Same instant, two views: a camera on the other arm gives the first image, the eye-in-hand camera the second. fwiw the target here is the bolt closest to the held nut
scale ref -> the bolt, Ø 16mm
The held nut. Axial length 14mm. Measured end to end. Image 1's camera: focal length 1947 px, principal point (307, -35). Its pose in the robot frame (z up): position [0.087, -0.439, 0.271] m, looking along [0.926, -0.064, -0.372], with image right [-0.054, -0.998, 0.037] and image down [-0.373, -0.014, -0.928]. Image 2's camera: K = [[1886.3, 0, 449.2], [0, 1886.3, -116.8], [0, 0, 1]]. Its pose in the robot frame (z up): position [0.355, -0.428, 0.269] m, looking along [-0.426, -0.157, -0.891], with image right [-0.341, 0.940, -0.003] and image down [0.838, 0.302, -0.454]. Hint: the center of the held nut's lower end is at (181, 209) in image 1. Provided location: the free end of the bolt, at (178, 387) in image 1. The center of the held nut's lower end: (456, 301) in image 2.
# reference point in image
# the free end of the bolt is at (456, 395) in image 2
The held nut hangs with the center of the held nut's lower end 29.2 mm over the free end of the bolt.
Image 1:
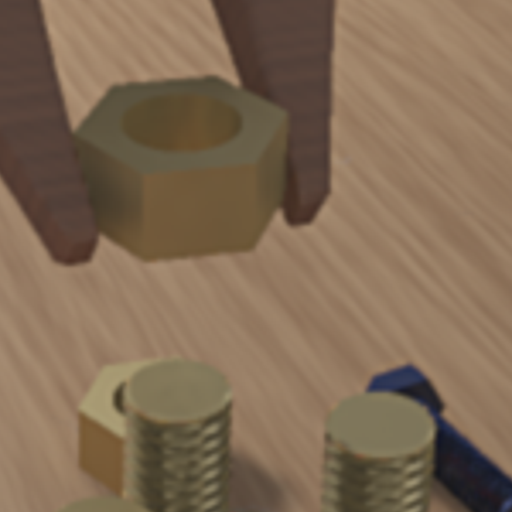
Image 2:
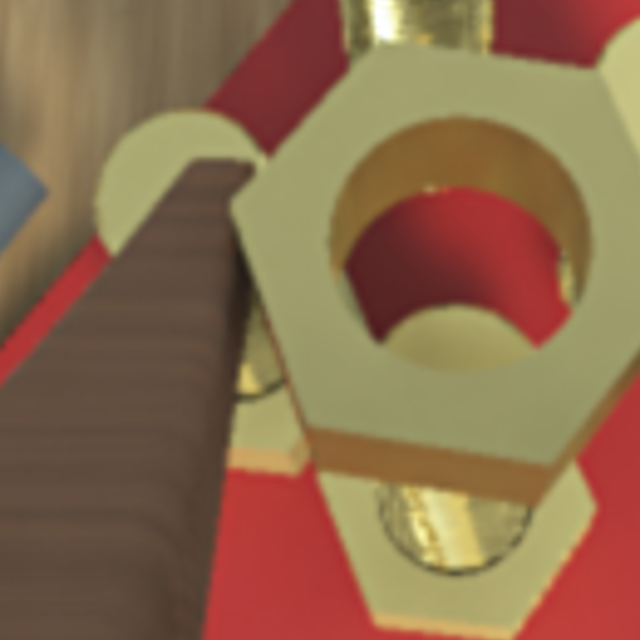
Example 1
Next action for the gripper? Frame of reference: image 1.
It's lined up and straight, so push it straight on.
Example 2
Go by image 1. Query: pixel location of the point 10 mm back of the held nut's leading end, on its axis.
(181, 145)
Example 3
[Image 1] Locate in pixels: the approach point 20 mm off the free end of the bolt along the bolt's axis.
(179, 266)
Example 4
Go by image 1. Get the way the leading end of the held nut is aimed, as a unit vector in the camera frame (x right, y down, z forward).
[-0.03, 0.91, 0.40]
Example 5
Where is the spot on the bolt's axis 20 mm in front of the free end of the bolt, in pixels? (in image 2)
(456, 337)
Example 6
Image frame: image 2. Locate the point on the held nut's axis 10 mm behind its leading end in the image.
(459, 257)
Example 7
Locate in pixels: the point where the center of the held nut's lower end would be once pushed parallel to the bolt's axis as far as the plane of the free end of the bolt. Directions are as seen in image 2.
(456, 392)
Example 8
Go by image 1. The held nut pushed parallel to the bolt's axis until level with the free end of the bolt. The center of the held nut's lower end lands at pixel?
(178, 388)
